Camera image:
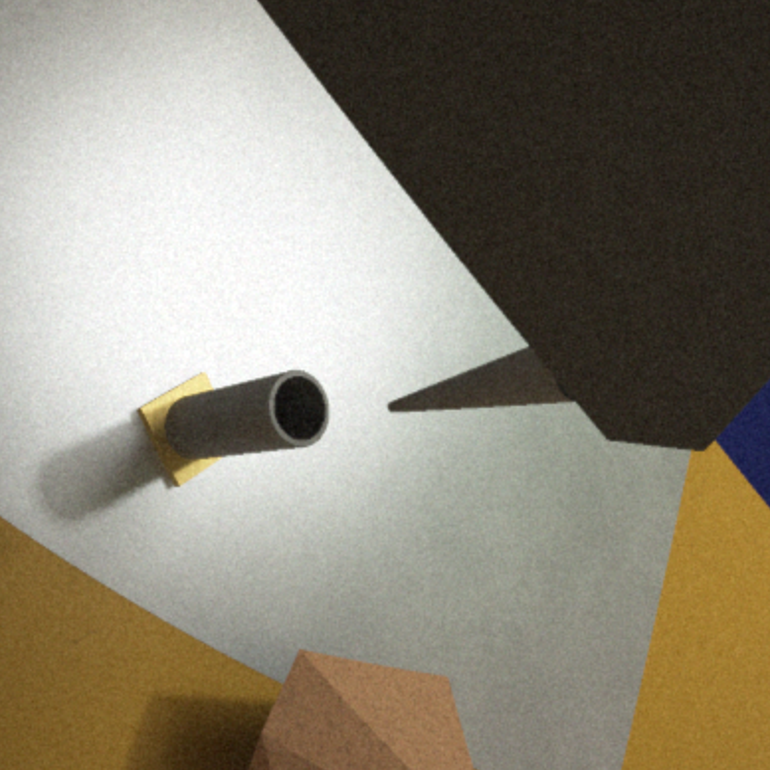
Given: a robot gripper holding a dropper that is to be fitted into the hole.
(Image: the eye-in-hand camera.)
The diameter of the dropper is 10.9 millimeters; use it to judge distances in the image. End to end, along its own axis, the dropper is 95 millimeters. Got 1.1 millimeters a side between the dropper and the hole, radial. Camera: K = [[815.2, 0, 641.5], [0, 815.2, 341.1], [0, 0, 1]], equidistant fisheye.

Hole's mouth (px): (300, 408)
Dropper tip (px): (391, 407)
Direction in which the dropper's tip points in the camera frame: [-0.85, 0.20, 0.50]
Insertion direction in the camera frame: [-0.85, 0.16, 0.50]
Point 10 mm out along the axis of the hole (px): (329, 402)
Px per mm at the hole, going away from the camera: 3.9
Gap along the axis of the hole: 24 mm
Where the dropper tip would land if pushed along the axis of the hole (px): (315, 419)
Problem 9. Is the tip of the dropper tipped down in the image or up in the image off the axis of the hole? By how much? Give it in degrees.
Down, 2°
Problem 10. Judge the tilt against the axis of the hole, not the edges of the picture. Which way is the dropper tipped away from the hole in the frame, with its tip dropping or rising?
dropping
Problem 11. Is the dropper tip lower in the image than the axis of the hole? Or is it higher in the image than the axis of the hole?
Lower
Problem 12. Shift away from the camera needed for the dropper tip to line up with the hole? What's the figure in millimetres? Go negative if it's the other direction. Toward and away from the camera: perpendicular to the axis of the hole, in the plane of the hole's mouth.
-3
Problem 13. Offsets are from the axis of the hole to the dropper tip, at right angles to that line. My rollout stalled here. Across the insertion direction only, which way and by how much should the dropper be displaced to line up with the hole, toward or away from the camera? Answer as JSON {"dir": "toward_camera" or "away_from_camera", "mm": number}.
{"dir": "toward_camera", "mm": 3}
